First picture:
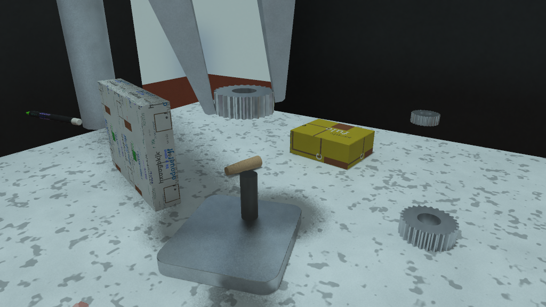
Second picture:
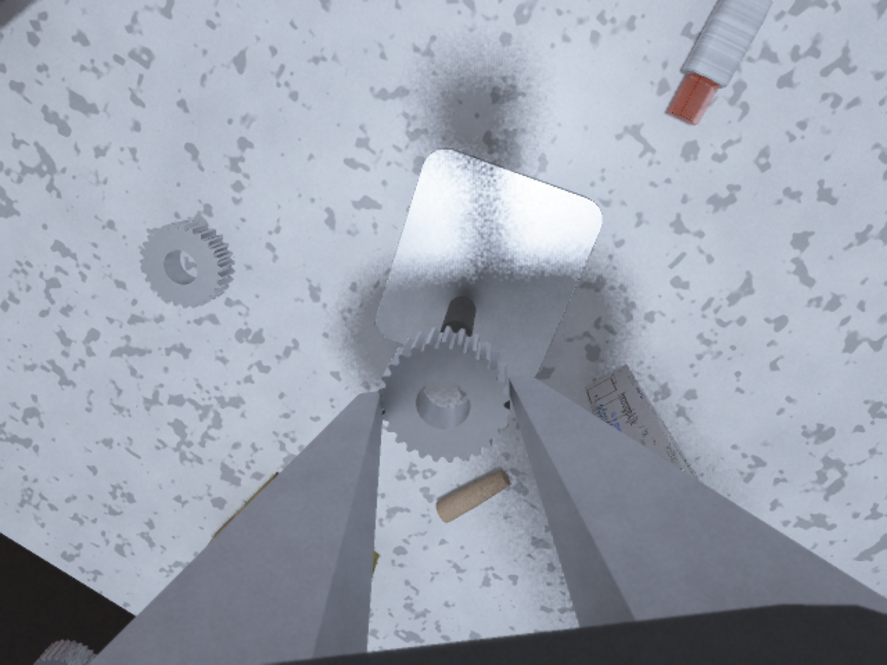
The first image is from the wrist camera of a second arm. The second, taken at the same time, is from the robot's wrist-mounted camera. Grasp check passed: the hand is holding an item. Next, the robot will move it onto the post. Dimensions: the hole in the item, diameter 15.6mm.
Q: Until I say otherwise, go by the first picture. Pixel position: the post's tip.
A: (248, 174)

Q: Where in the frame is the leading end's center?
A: (244, 111)

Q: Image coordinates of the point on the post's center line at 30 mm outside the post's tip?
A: (247, 133)

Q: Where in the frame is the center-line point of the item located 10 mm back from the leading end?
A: (244, 95)

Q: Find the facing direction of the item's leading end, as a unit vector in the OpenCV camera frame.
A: [-0.01, 0.93, 0.38]

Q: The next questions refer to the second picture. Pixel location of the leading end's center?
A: (447, 385)

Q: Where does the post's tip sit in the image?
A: (455, 336)

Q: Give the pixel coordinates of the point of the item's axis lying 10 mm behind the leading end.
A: (444, 399)

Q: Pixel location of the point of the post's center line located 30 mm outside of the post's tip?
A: (448, 366)

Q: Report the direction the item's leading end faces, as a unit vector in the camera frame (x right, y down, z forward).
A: [0.11, -0.33, 0.94]

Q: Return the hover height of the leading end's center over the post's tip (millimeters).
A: 44.9

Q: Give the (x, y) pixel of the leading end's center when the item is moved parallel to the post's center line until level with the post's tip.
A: (459, 335)

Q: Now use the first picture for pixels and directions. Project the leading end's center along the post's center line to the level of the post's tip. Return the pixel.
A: (246, 174)

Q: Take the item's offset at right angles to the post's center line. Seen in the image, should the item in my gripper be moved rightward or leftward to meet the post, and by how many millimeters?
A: Rightward, 1.3 mm
